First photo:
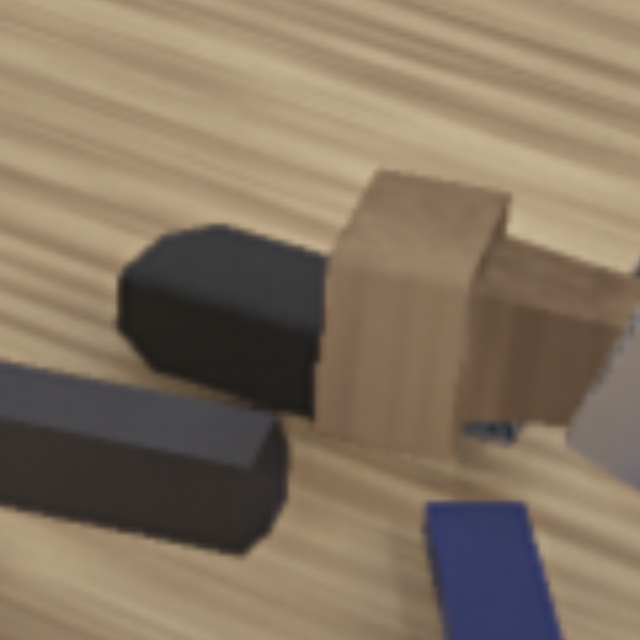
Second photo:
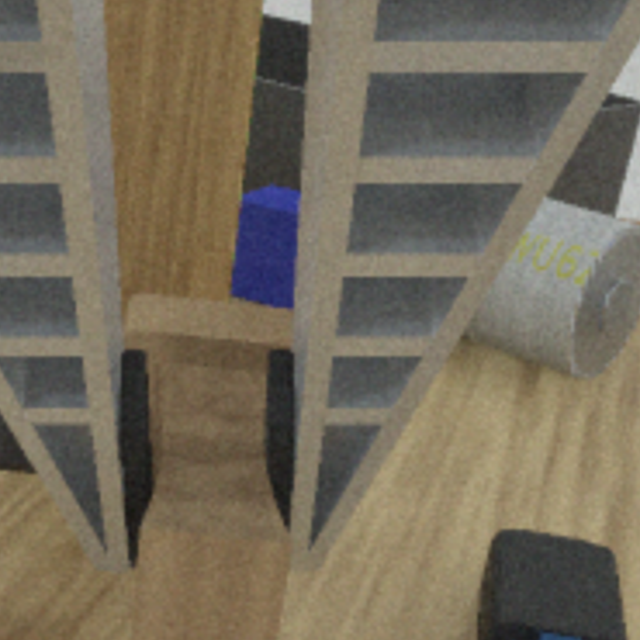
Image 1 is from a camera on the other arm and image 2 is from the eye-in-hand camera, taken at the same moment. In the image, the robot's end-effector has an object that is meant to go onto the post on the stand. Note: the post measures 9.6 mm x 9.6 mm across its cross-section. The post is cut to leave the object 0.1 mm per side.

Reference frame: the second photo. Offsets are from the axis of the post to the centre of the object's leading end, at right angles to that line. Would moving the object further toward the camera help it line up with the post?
No

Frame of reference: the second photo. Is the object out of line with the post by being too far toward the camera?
Yes

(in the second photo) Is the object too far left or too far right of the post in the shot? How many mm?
Right, 19.5 mm

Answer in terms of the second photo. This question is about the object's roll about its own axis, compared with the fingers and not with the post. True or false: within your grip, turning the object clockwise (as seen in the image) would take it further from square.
True

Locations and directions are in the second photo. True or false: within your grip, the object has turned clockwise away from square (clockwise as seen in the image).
True
